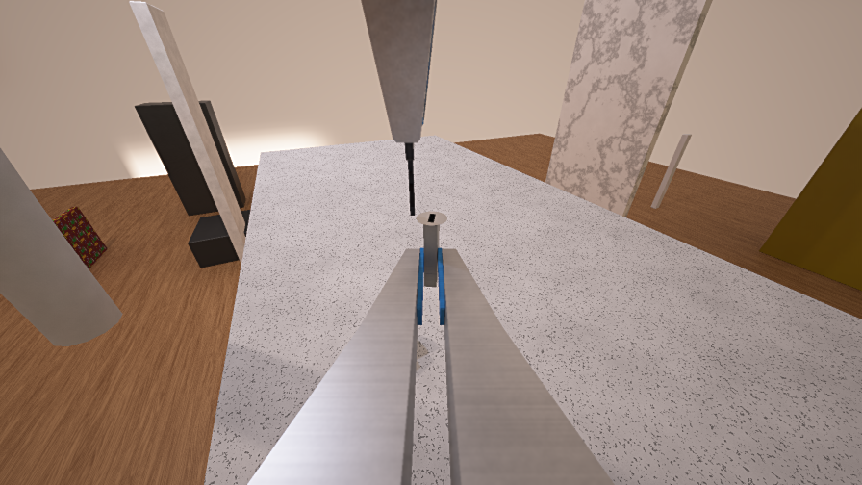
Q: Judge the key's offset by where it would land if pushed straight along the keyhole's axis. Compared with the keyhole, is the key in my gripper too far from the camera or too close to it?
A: It's too far from the camera.

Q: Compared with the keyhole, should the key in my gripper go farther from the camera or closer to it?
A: It should go closer to the camera.

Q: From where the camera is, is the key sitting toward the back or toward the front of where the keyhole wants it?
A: back

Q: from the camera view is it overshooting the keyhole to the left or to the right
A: to the left
